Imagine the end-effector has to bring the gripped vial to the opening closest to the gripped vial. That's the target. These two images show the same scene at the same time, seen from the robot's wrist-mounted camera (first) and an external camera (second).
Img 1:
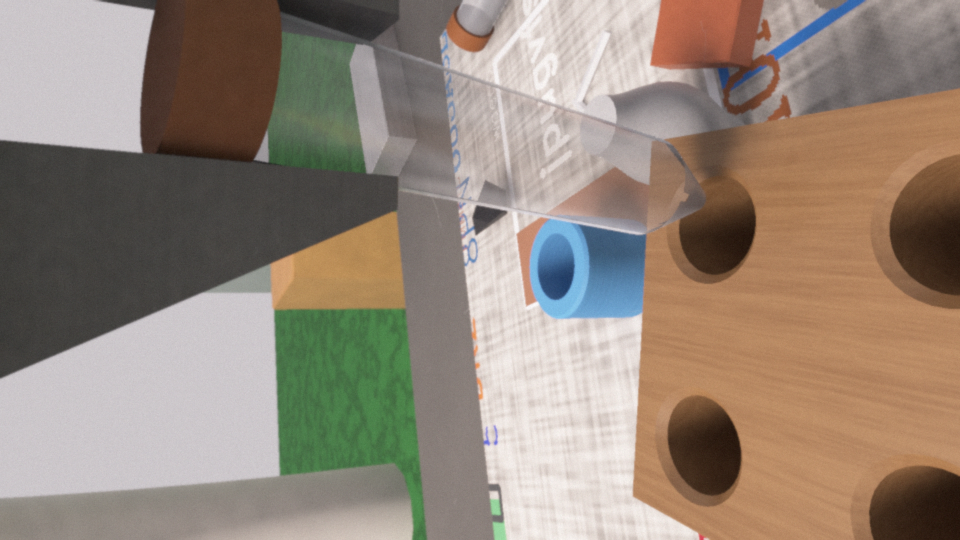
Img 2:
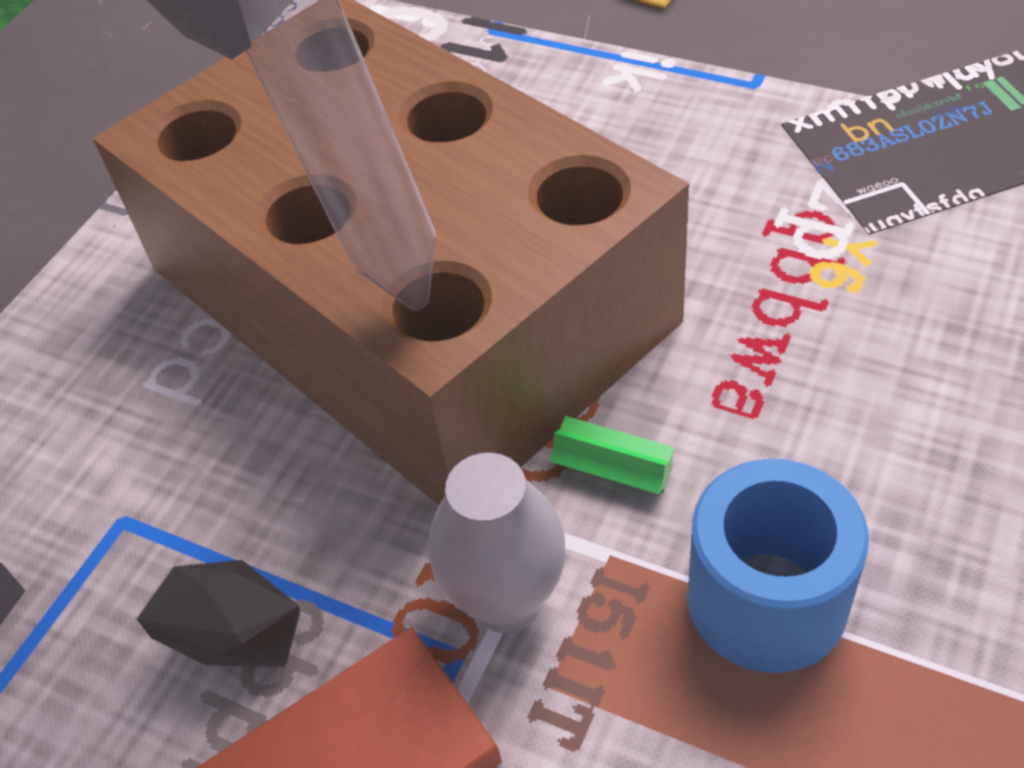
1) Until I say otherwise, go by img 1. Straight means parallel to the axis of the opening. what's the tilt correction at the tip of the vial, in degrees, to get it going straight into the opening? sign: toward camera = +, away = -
+9°
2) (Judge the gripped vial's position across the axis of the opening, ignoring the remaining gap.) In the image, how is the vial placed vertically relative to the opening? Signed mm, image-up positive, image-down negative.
+5.2 mm
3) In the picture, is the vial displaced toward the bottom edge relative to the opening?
No
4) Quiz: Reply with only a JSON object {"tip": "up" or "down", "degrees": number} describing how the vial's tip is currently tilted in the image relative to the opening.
{"tip": "down", "degrees": 5}
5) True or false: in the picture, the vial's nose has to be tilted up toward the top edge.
True
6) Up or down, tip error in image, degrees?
Down 5°
